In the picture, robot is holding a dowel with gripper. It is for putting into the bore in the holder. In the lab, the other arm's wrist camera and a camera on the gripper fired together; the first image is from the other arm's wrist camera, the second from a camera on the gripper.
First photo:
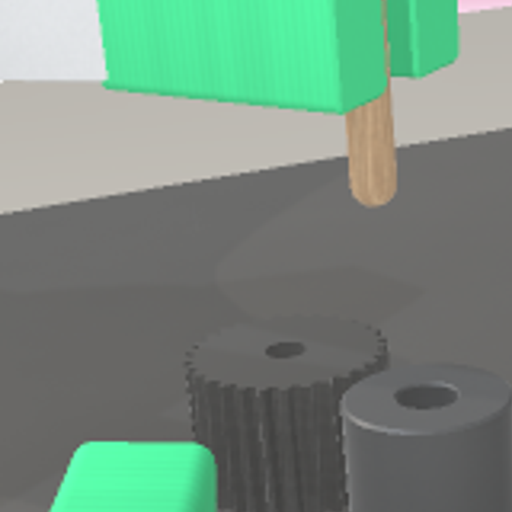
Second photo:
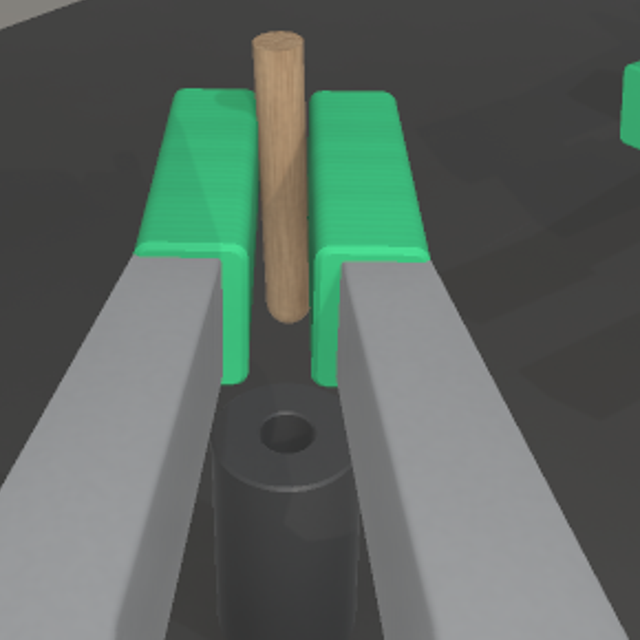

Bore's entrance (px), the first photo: [427, 395]
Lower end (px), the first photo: [375, 205]
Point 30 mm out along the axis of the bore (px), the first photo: [411, 139]
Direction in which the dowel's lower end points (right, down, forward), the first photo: [0.08, 0.91, 0.40]
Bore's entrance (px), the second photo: [286, 431]
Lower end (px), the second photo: [289, 318]
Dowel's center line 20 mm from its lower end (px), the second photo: [283, 171]
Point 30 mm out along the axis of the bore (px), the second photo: [287, 237]
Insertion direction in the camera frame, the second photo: [0.01, 0.90, 0.43]
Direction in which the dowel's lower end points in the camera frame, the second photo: [0.04, 0.89, 0.45]
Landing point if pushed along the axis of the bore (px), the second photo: [288, 460]
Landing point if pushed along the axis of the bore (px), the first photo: [388, 389]
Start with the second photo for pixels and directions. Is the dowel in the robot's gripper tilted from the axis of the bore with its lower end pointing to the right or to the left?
Right
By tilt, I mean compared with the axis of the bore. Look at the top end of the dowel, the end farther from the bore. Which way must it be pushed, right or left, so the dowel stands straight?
Right
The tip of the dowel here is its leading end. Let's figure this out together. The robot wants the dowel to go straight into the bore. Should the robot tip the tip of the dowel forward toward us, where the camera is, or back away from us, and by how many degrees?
Forward toward us, 2 degrees.
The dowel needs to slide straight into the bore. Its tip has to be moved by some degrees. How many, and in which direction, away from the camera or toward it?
2 degrees, toward the camera.
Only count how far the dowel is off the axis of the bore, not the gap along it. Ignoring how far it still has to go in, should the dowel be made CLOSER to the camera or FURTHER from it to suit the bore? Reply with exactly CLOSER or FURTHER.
FURTHER
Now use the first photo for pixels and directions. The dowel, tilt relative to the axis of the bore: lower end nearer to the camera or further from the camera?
Nearer
